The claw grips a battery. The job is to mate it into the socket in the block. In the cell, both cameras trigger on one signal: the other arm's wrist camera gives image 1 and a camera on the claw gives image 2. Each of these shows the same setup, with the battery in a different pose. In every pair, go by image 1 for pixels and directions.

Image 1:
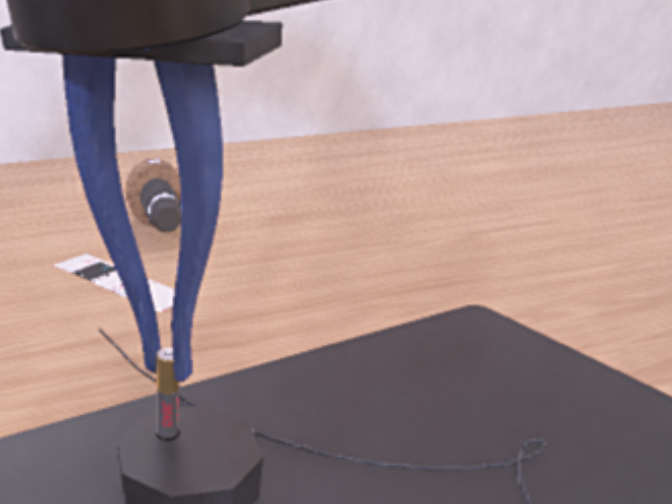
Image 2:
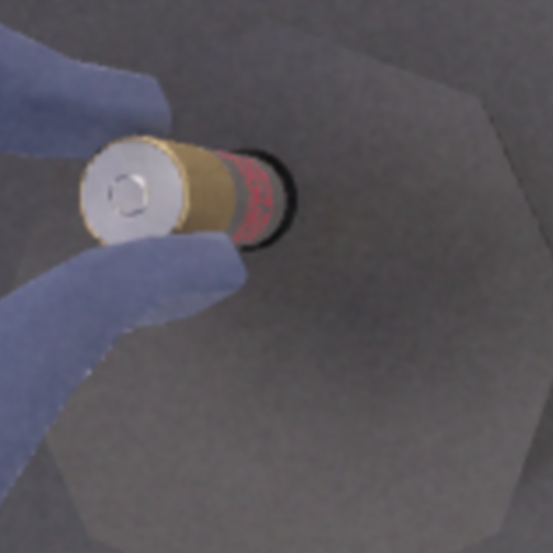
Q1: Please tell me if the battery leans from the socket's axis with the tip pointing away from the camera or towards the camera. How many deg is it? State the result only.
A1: away, 2°
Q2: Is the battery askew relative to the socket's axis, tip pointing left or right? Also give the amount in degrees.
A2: left, 2°

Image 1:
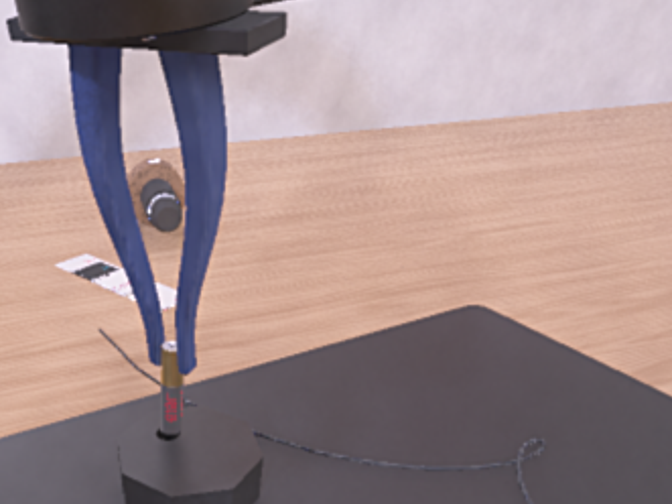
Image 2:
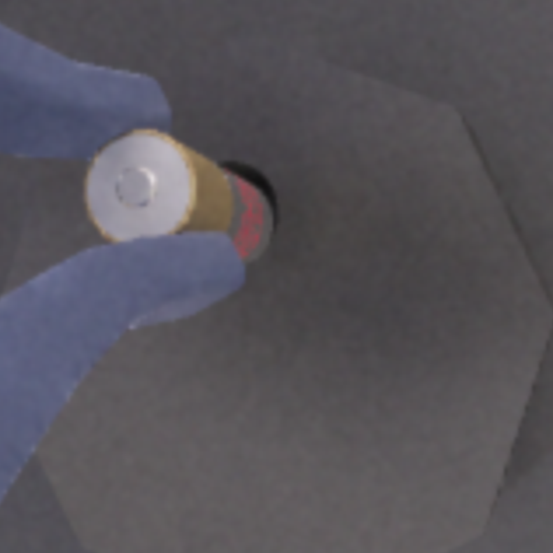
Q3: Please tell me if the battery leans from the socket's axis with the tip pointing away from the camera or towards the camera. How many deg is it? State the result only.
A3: towards, 4°
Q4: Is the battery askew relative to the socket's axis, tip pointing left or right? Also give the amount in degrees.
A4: left, 3°

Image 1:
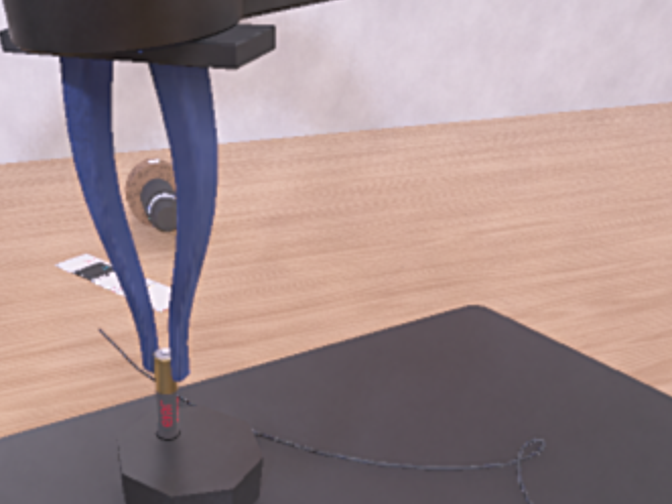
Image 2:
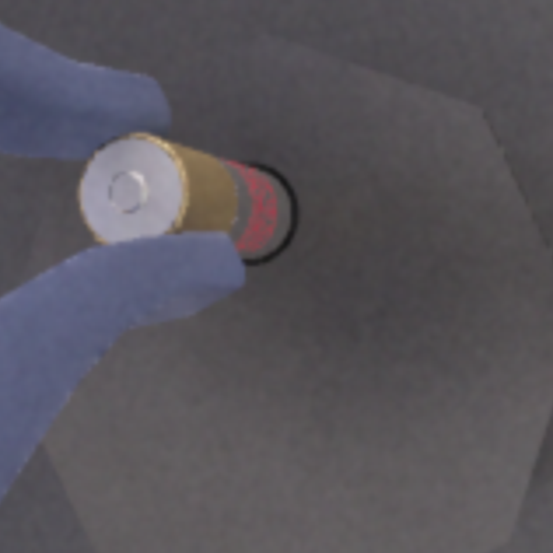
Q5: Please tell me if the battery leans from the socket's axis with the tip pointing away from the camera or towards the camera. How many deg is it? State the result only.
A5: 0°
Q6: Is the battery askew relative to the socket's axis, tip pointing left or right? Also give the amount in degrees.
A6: 0°

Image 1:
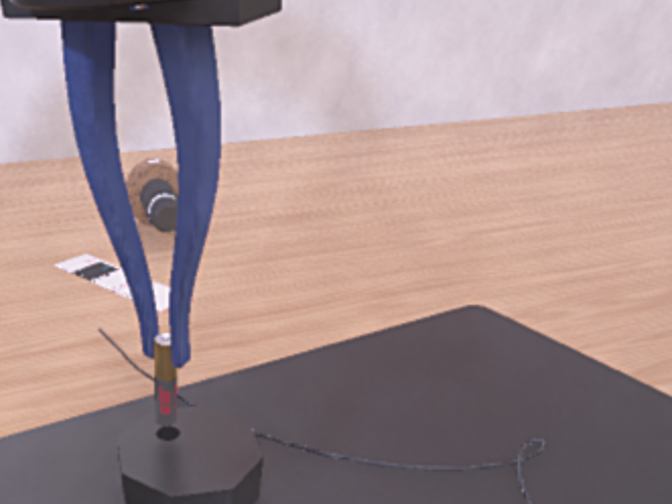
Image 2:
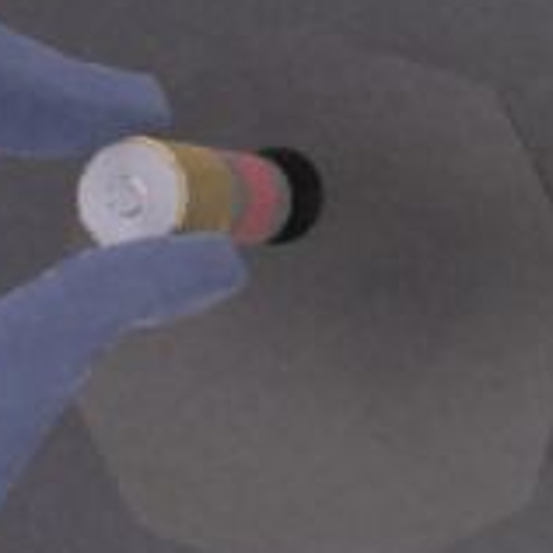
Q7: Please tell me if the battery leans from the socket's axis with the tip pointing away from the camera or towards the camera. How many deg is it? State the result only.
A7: away, 1°
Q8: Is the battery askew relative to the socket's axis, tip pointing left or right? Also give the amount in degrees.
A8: left, 2°

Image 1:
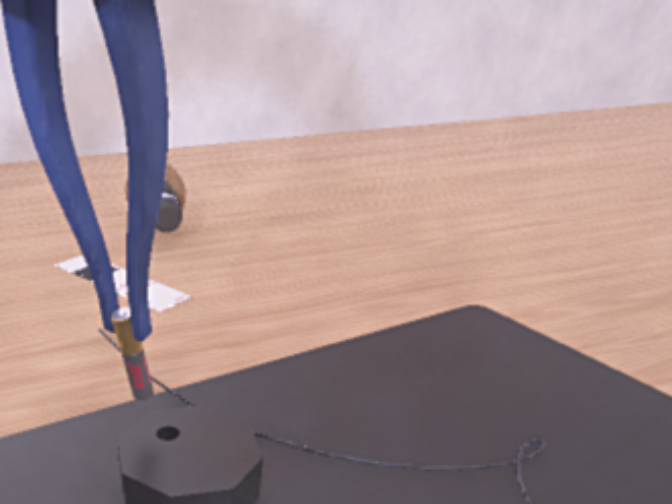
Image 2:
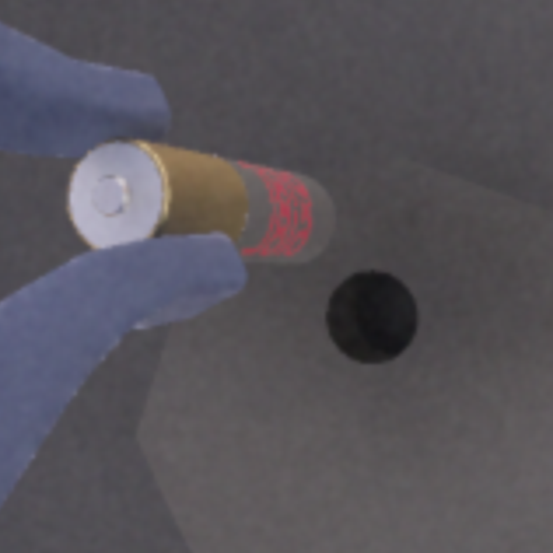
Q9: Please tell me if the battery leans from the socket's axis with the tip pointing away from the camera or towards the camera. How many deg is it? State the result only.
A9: away, 4°
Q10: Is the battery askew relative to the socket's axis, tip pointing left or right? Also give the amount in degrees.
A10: right, 9°
